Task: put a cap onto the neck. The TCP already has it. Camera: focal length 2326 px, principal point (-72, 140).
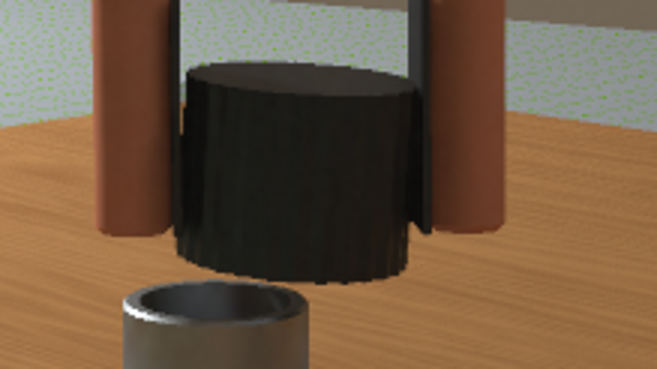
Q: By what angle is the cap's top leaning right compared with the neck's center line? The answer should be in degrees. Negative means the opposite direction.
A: 4

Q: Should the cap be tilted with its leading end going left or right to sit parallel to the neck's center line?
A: right

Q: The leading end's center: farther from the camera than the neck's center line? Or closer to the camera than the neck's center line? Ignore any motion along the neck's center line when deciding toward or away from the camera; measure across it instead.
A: farther
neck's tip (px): (215, 300)
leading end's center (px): (290, 257)
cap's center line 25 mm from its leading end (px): (301, 92)
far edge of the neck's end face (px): (216, 279)
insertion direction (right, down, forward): [0.03, 0.99, 0.17]
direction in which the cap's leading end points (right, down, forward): [-0.04, 0.98, 0.17]
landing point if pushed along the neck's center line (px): (290, 294)
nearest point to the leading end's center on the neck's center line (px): (215, 262)
